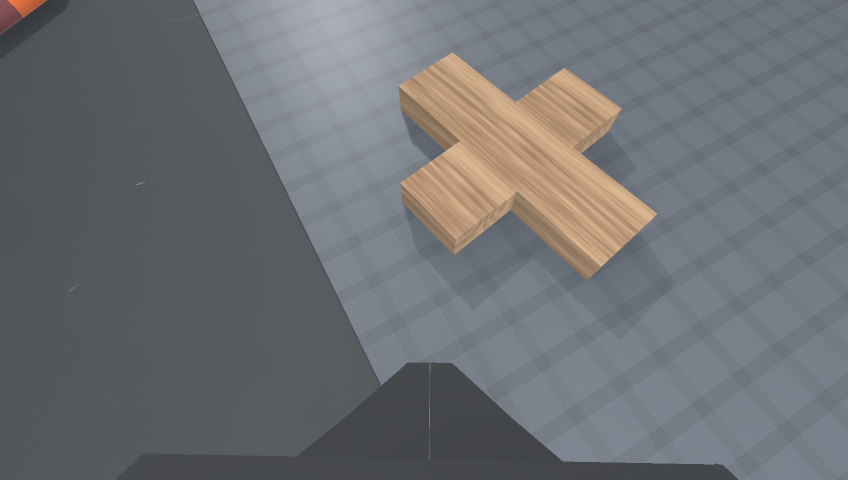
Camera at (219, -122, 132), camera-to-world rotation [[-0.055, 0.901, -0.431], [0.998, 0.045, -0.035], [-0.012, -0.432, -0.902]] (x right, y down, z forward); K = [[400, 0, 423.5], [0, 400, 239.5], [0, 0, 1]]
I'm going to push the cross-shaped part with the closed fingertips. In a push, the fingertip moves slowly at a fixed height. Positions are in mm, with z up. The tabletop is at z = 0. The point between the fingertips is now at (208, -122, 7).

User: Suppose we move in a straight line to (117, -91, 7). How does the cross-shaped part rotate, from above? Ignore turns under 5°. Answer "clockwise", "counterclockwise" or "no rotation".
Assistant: no rotation
